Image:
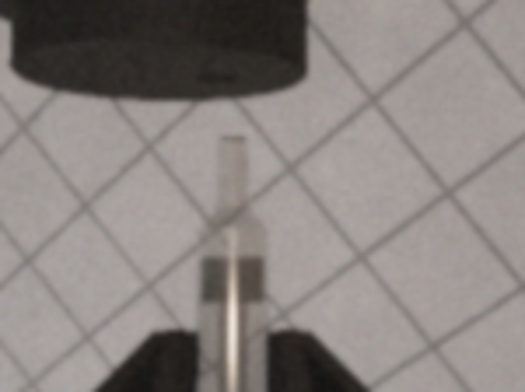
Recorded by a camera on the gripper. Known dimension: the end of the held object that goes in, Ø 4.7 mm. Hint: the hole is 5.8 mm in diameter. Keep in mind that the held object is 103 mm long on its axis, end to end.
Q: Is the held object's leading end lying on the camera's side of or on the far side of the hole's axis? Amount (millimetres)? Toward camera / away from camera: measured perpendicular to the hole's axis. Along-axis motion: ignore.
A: Hard to tell from this view: probably between 6.0 mm to the camera's side and 5.0 mm to the far side. I'd look again from closer, or from another side.

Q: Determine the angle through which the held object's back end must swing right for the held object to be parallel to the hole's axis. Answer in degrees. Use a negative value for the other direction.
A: 0

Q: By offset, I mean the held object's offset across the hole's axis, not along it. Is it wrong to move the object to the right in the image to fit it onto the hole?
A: Yes

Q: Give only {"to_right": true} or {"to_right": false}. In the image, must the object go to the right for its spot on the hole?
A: {"to_right": false}

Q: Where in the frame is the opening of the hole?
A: (216, 78)

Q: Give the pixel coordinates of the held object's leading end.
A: (233, 138)

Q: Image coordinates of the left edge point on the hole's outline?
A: (196, 78)

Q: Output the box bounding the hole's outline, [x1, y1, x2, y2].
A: [196, 74, 237, 82]

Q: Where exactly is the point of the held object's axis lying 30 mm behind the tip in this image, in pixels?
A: (232, 356)

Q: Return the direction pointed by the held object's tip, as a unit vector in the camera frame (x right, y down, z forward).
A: [0.00, -0.99, 0.14]

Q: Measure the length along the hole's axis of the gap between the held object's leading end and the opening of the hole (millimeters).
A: 8.4 mm

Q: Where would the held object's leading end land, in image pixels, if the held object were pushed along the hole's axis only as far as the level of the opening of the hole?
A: (233, 78)
